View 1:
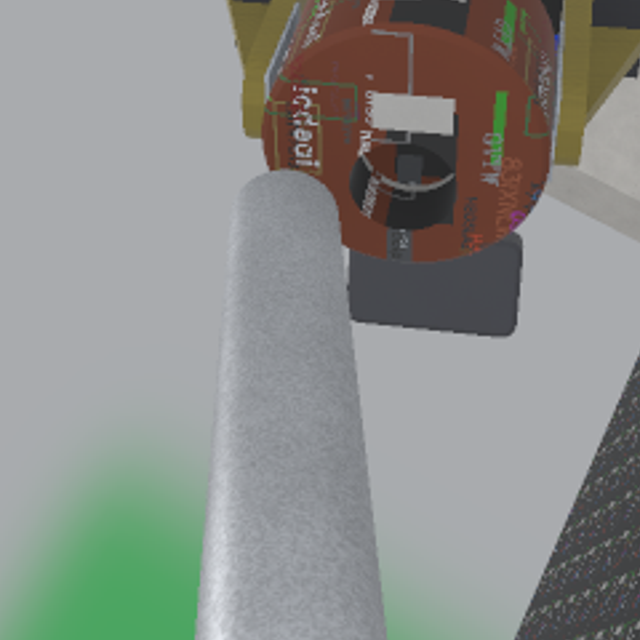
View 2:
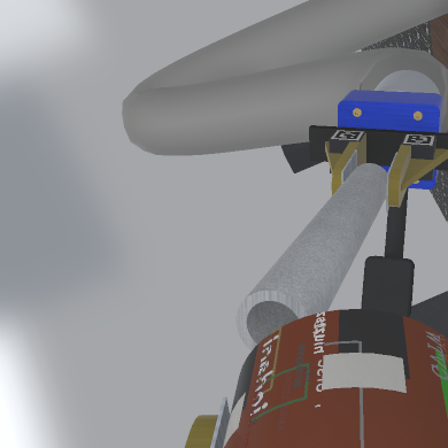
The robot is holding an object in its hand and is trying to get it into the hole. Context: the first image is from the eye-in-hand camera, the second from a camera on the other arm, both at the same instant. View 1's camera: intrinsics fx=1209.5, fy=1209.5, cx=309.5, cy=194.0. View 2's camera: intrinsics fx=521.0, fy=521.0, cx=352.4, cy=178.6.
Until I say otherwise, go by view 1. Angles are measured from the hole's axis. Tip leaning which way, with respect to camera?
Away from the camera.

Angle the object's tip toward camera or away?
toward

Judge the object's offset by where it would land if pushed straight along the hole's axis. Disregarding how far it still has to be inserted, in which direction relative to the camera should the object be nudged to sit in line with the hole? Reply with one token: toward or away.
toward

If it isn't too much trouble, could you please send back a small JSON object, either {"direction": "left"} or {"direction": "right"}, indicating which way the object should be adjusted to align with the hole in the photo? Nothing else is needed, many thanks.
{"direction": "right"}

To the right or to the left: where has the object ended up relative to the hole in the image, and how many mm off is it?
To the left, 19.6 mm

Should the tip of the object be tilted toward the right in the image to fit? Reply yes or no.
yes

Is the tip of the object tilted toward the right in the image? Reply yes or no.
no

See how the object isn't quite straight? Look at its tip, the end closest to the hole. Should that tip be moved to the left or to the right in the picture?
Right
